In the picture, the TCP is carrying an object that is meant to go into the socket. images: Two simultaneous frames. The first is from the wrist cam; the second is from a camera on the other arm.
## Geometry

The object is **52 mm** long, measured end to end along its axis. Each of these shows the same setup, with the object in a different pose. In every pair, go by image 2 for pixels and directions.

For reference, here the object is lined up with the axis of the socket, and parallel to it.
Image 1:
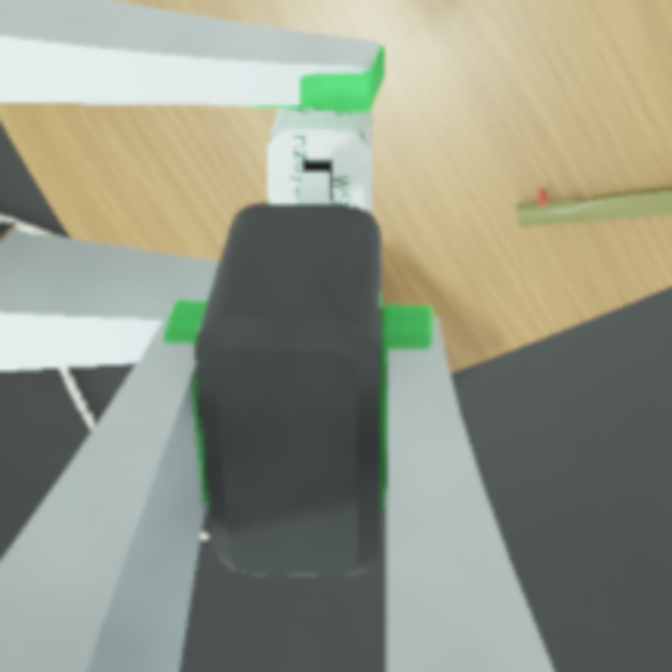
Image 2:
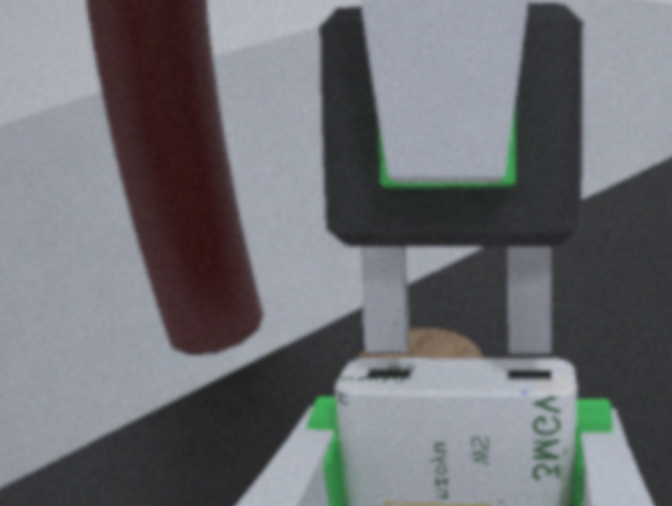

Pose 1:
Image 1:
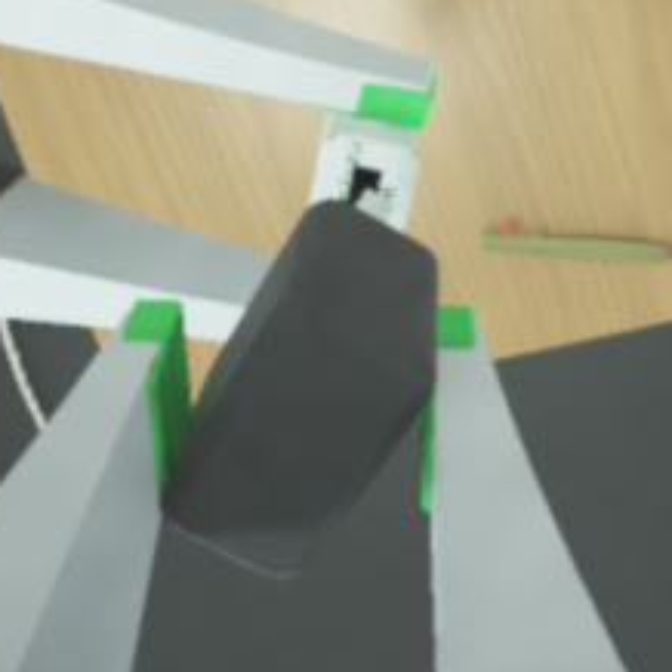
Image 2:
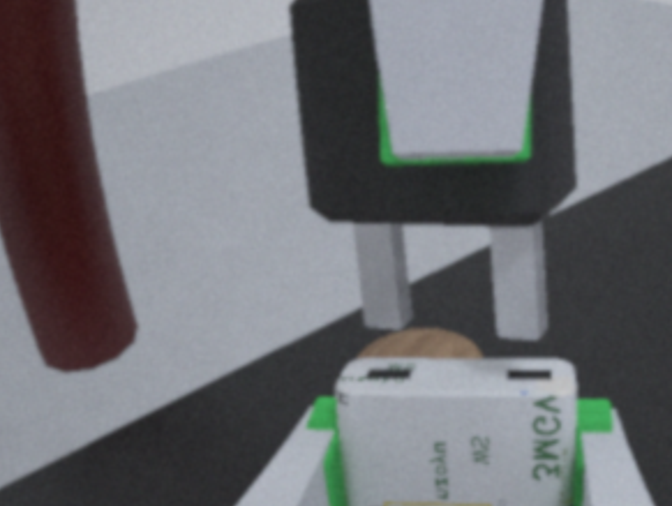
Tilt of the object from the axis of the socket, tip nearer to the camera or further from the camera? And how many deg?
further, 2.9°
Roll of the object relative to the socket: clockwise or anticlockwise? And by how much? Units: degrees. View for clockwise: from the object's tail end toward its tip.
clockwise, 19.0°
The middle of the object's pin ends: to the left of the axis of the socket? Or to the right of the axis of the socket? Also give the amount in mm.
left, 0.6 mm
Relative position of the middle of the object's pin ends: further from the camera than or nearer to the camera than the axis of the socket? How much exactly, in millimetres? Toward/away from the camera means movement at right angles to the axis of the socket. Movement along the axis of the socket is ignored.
nearer, 2.7 mm
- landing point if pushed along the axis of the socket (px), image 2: (455, 380)

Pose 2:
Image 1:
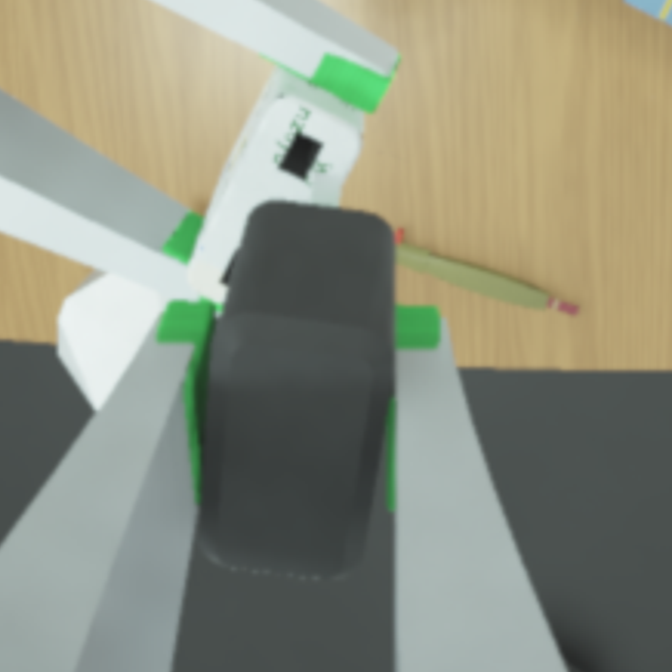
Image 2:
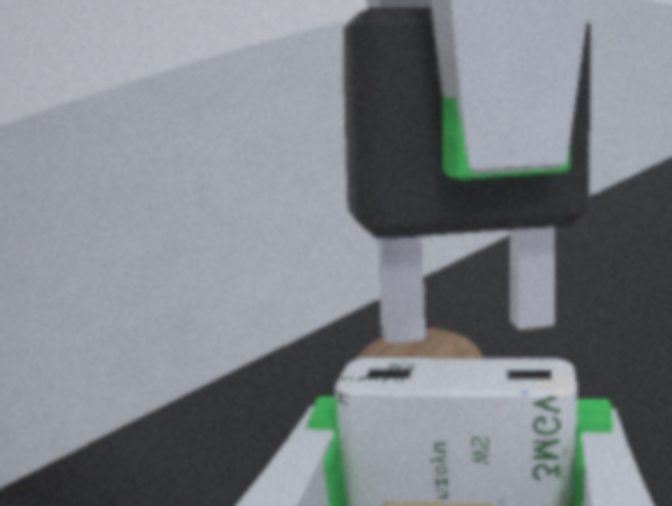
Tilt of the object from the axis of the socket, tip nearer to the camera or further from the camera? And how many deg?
0.0°
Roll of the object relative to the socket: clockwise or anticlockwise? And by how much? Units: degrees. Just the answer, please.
anticlockwise, 19.1°
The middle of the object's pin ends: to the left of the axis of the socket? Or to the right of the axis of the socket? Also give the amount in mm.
right, 1.8 mm
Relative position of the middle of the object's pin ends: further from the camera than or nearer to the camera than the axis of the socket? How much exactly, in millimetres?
further, 8.8 mm
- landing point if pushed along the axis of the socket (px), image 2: (469, 355)

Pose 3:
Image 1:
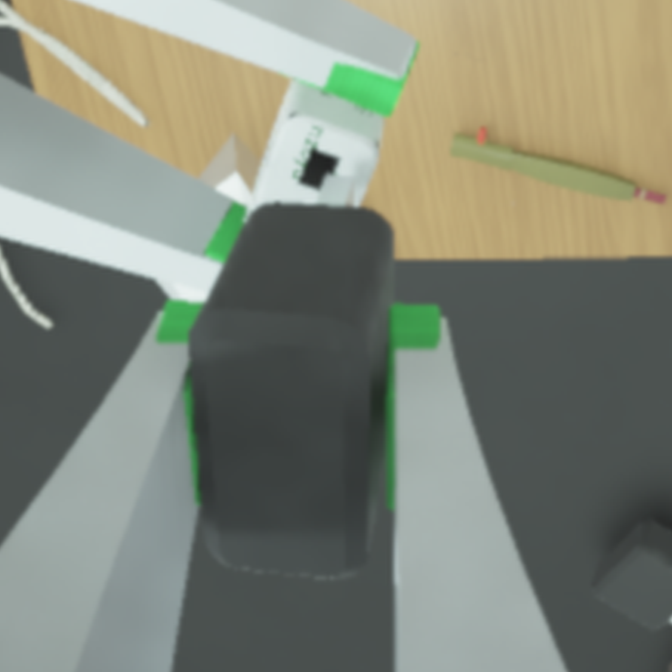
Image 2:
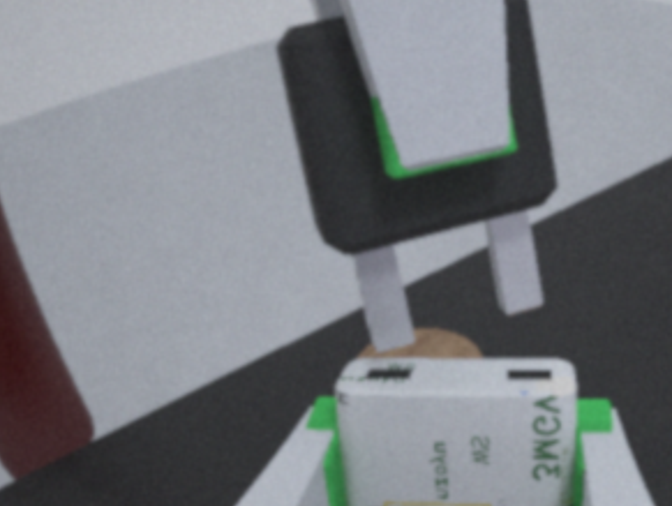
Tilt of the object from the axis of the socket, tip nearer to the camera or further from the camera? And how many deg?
further, 4.5°
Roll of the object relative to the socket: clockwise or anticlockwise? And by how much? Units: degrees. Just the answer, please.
anticlockwise, 19.7°
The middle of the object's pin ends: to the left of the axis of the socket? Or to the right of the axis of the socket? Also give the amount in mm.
right, 0.2 mm
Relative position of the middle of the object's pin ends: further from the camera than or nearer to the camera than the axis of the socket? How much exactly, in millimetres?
further, 7.6 mm
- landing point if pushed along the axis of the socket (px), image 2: (459, 357)
